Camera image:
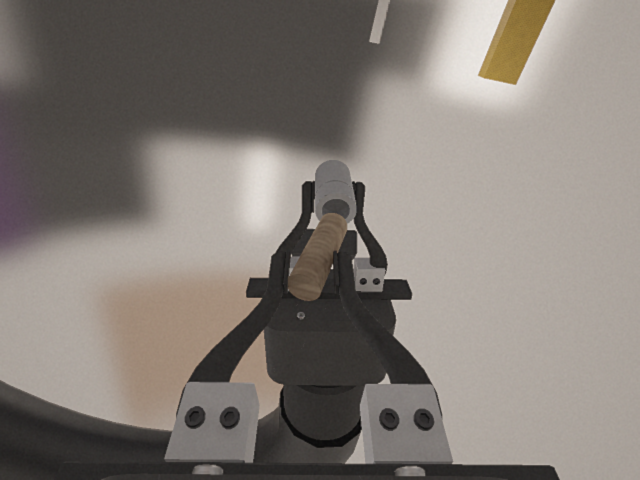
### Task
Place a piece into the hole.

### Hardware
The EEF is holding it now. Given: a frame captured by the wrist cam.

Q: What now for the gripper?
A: Swing the piece's tail end 18° right and 3° away from the camera, pivoting on its tip. Move the piece 1.5 mm right and 1.6 mm away from the camera. Then push it straight in.
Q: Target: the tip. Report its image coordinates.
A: [333, 225]
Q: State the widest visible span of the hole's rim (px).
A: 28 px
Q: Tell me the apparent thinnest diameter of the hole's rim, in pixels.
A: 24 px
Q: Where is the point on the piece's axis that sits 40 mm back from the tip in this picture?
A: [303, 287]
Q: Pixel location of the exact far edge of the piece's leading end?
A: [334, 236]
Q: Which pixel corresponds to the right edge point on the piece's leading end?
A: [347, 226]
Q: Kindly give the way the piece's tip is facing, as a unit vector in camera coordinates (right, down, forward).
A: [0.31, -0.56, 0.76]
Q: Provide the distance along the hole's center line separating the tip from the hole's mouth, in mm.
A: 13.5 mm
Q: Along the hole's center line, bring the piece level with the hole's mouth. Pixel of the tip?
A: [332, 208]
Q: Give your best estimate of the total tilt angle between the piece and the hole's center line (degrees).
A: 18°
